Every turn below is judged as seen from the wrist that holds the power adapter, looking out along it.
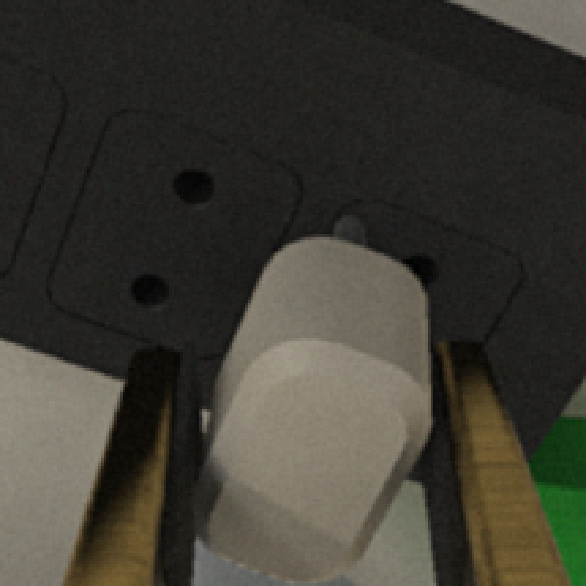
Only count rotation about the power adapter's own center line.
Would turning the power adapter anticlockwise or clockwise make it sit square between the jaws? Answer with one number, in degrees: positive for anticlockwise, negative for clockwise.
23
